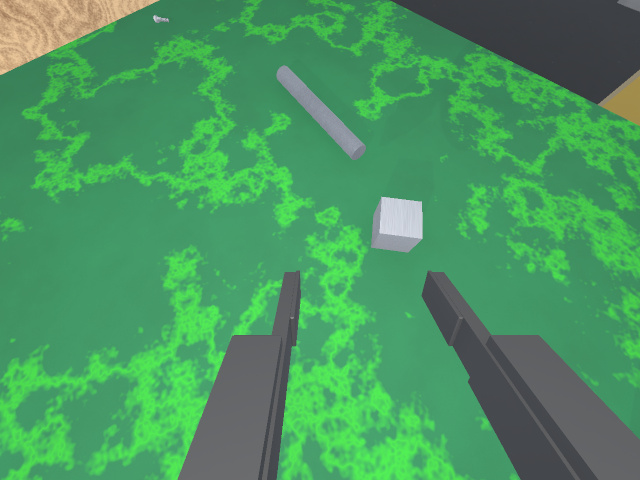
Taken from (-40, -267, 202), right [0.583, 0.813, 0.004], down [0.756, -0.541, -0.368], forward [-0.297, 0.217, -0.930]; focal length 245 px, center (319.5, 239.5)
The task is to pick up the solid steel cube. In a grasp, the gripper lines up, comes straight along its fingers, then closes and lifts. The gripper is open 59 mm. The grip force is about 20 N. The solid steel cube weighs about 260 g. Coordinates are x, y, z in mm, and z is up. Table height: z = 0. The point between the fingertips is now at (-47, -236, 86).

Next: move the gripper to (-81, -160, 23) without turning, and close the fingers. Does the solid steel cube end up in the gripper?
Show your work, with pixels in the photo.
Open fingertips: (359, 212) and (430, 212)
Their height above the table: 23 mm
Way in: clear.
The fingers overlap it by 23 mm from their tips.
Width at the pads: 31 mm
Once gripped, the pads press on it head-on.
Weight: about 260 g
Center of mass: (395, 225)
The pads can hold that.
Answer: Yes.

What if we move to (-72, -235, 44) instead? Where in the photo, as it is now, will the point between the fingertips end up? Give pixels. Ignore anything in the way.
(329, 264)

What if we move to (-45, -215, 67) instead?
(388, 271)

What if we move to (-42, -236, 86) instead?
(369, 292)

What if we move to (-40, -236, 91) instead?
(374, 294)

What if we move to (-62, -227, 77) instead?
(355, 255)

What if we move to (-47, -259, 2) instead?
(320, 323)

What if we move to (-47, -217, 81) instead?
(389, 264)

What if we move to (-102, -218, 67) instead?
(324, 203)
